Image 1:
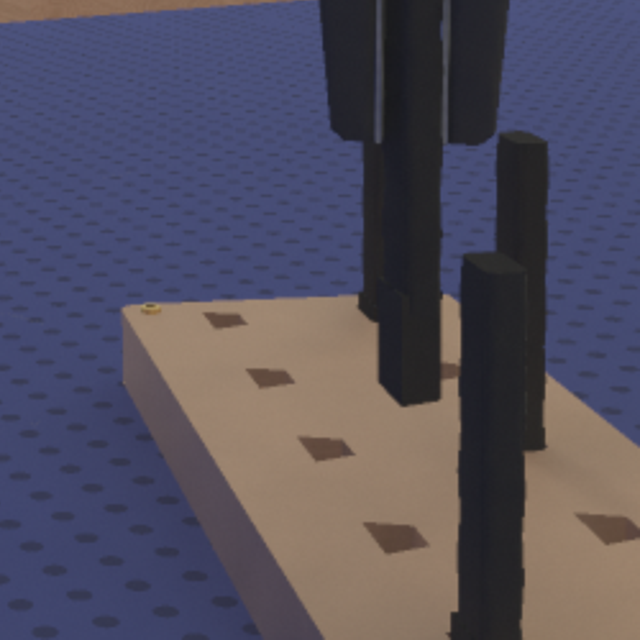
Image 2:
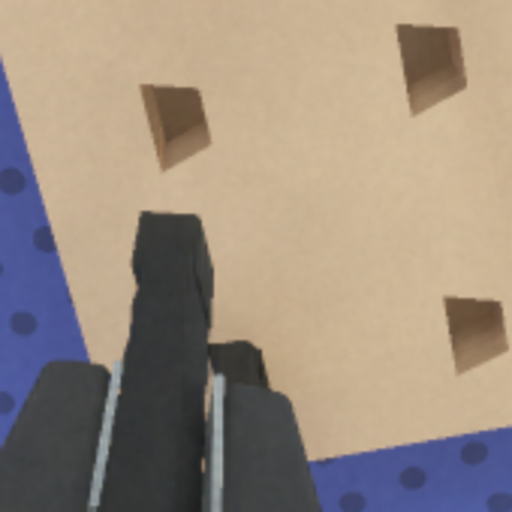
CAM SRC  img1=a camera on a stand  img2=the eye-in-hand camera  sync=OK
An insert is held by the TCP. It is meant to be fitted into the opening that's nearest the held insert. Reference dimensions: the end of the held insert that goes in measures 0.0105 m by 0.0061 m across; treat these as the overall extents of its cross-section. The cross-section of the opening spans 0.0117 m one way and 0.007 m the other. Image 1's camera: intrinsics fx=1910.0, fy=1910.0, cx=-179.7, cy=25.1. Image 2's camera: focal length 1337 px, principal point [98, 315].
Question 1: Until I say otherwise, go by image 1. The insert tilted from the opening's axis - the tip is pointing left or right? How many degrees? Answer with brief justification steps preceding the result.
Tip at [411, 394]
50 mm back along its center line: [413, 34]
If it were straight, that would be at [413, 34]
The difference has a component of 0.0 px right
At about 7.83 px/mm, that's 0.0 / 7.83 = 0.0 mm
Its back end leans asin(0.0 / 50) = 0° that way
Answer: 0°

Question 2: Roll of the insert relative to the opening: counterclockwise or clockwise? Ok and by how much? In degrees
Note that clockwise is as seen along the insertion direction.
1° counterclockwise

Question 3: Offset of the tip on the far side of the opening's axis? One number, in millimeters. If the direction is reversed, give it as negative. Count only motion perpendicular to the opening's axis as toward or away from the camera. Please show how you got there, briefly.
Image 1: tip at [411, 394], opening at [397, 536]
Image 2: tip at [179, 247], opening at [177, 123]
Let g be the gap along the axis, d the offset away from image 1's camera, and s the offset to the right in image 1
s ≈ 1.7 mm
In image 1 it looks 19.1 mm out along the axis: 0.92 g + 0.38 d = 19.1
In image 2 it looks 13.2 mm out along the axis: 0.29 g - 0.96 d - 0.05 s = 13.2
Solving: g = 23.5 mm, d = -6.7 mm
Answer: -6.7

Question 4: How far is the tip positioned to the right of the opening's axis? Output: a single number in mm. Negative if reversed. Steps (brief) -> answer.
Tip at [411, 394], opening at [397, 536]
Gap along the axis ≈ 23.5 mm
Pushed straight in, it lands at [410, 557]
Its miss has a component of 12.5 px right
Scale that way ≈ 7.45 px/mm
Offset = 12.5 / 7.45 = 1.7 mm
Answer: 1.7

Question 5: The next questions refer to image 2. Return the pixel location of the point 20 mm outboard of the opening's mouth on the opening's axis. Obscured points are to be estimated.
[170, 175]

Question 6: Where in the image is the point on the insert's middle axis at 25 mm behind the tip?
[169, 348]

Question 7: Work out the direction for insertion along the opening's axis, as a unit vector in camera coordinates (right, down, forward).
[0.09, -0.42, 0.90]

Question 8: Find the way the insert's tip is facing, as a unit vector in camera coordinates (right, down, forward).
[0.09, -0.42, 0.90]

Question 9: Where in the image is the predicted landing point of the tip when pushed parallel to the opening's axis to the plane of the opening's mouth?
[187, 177]
